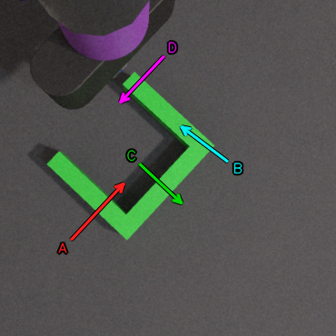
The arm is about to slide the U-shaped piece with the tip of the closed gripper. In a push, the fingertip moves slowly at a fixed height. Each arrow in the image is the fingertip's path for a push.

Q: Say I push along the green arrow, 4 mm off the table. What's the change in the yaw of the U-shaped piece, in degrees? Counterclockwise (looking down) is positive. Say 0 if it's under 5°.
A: 0
